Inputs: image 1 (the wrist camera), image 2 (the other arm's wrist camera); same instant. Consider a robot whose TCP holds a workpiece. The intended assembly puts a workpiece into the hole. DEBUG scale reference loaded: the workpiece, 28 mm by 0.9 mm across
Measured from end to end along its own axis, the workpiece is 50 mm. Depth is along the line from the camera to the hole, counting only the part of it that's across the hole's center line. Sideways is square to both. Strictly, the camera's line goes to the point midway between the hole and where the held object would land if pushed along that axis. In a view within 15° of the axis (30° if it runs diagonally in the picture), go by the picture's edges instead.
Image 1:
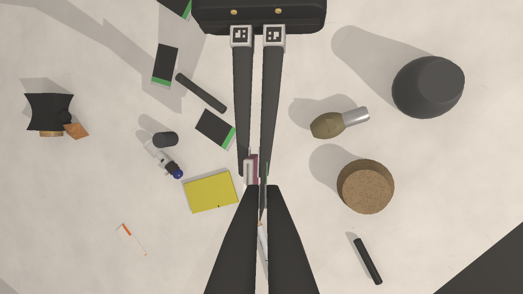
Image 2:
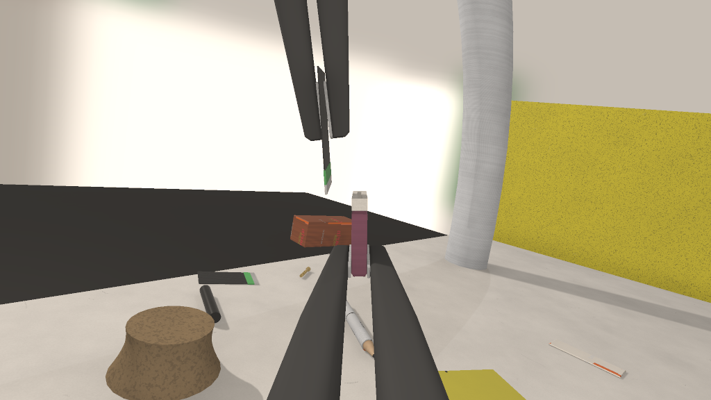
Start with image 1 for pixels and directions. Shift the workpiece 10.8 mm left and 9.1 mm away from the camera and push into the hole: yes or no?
No. Tilt the workpiece's rear end 7° away from the camera, pivoting on its tip. Then make that move, and slide it straight in.
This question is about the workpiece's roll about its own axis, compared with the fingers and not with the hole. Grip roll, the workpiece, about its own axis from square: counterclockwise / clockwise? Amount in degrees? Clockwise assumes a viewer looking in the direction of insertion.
1° clockwise
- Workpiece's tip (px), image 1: [266, 181]
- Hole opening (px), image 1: [247, 183]
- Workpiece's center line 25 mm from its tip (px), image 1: [263, 187]
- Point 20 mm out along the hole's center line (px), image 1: [242, 190]
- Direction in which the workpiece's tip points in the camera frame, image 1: [0.08, -0.01, 1.00]
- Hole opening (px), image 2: [359, 194]
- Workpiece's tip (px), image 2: [328, 188]
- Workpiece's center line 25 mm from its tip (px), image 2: [325, 131]
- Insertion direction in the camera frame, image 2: [-0.01, 0.99, 0.12]
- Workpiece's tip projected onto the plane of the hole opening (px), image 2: [328, 194]
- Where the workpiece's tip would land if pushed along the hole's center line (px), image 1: [266, 180]
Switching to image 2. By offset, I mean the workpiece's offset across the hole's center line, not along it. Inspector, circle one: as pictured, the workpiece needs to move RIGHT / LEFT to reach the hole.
Right
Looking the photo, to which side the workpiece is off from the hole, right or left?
Left
